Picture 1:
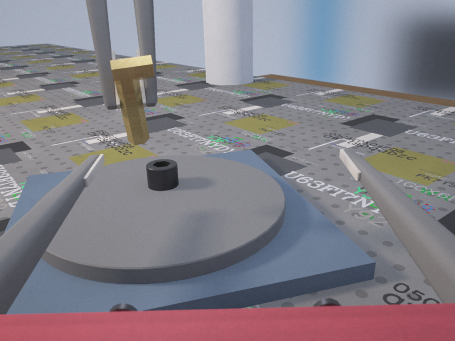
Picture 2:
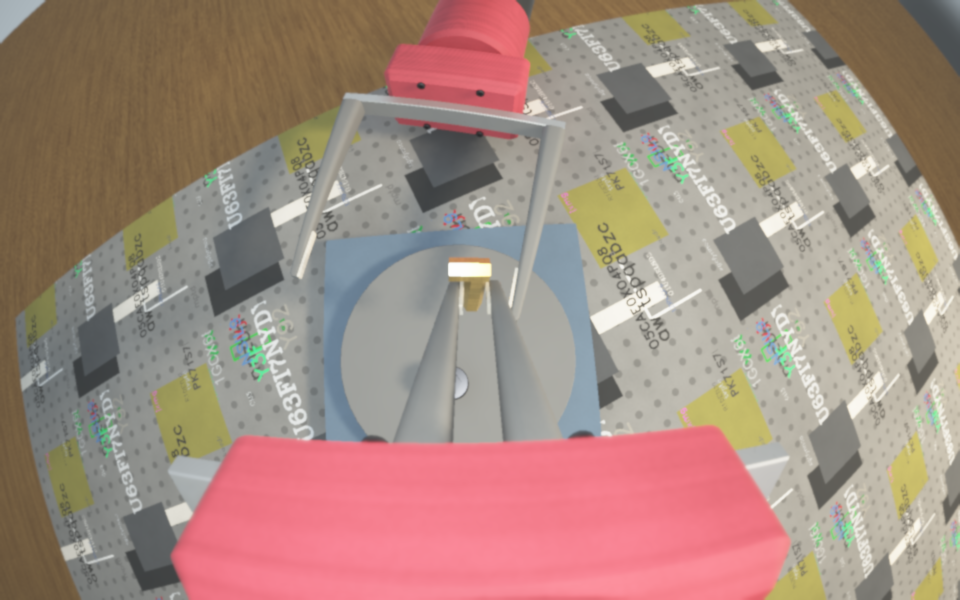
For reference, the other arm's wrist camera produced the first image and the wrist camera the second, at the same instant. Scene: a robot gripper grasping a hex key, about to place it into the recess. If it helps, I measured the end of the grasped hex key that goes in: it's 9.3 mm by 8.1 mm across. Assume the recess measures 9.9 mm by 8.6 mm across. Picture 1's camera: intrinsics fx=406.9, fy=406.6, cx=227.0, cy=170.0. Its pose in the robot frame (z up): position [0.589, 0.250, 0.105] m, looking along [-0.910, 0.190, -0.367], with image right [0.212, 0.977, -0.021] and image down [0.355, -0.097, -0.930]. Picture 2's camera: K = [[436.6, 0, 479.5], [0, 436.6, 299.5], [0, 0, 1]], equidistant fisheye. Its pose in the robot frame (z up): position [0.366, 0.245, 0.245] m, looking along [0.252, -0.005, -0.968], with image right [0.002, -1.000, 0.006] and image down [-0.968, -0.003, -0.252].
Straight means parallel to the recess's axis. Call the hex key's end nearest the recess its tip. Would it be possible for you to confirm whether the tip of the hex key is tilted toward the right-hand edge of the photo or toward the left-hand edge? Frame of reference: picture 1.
It is tilted toward the right-hand edge.

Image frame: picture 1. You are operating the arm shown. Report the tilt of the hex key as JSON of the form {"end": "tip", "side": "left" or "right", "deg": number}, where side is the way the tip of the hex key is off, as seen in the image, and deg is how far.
{"end": "tip", "side": "right", "deg": 4.8}

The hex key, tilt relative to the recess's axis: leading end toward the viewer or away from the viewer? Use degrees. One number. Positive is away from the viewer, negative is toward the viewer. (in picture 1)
10.7

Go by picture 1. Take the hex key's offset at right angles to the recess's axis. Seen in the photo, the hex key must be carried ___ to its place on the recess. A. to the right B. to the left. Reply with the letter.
A

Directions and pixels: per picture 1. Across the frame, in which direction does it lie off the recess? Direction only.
left

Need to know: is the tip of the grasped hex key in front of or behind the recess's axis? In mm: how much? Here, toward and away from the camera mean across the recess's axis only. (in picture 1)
in front, 34.3 mm

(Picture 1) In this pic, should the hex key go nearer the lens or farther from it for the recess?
Farther

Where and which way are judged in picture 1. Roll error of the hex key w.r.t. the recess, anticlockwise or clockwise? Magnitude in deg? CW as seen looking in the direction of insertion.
clockwise, 2.7°
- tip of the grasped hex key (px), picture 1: (139, 140)
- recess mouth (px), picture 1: (161, 164)
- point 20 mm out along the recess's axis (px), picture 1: (158, 128)
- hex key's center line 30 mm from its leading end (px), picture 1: (125, 74)
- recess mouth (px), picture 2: (451, 382)
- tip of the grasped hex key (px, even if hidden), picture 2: (471, 303)
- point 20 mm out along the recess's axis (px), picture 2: (448, 379)
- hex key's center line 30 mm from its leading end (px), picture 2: (476, 271)
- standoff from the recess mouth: 24.4 mm
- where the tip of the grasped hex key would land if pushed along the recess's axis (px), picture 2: (471, 315)
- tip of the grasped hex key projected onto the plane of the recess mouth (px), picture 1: (144, 191)
